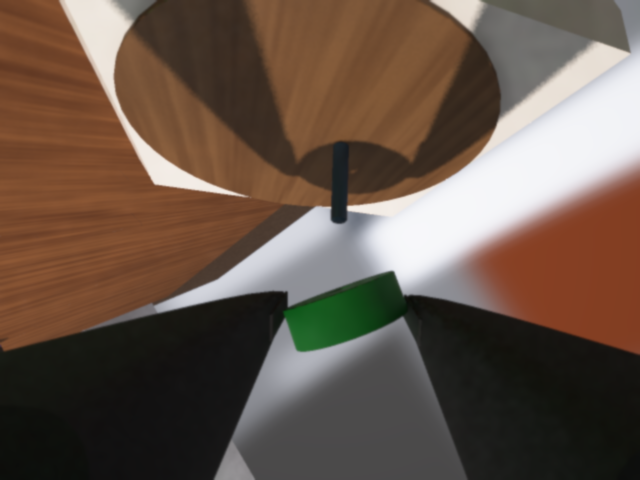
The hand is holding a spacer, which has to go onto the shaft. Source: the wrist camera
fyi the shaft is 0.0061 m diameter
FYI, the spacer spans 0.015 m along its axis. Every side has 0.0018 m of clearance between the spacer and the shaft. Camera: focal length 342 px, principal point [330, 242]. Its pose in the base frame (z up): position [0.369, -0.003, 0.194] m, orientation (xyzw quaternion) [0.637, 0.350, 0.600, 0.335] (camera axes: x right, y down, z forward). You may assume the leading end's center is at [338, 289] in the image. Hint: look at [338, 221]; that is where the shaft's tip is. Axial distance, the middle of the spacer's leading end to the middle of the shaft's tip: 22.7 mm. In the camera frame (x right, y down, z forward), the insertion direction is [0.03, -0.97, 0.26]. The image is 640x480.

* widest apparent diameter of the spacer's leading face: 117 px
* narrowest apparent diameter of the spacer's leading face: 5 px
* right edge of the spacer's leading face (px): [393, 270]
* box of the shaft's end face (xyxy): [332, 219, 345, 223]
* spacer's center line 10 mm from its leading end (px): [347, 315]
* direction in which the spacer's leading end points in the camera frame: [-0.34, -0.94, 0.09]
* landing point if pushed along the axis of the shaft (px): [340, 231]
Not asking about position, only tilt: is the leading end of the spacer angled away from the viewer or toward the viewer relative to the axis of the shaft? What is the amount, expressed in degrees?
10 deg toward
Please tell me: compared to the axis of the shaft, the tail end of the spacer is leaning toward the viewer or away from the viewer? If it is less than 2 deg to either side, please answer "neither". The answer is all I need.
away
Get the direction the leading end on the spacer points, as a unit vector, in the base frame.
[0.04, 0.21, -0.98]
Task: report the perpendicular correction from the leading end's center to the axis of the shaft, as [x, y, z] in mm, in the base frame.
[-11.3, 1.0, -2.3]
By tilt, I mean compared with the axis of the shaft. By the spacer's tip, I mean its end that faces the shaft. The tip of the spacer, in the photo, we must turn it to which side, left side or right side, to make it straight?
right
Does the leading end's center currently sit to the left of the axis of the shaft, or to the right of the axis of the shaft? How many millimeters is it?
0.6 mm right
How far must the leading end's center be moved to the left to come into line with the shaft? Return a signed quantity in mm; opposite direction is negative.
0.6
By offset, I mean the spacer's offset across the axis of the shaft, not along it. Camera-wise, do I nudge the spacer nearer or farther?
nearer
